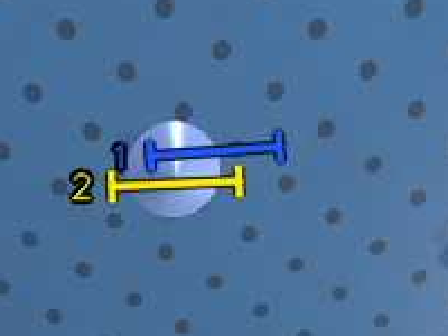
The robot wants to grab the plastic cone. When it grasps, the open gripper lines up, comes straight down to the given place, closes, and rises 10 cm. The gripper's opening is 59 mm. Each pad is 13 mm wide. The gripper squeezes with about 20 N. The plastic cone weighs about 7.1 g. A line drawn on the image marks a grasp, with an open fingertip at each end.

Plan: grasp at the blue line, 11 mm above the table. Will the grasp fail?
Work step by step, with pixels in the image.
Open fingertips: (150, 156) and (279, 146)
Way in: clear.
The fingers overlap it by 3 mm from their tips.
They only catch its edge, so the first finger pushes it aside.
Answer: Yes
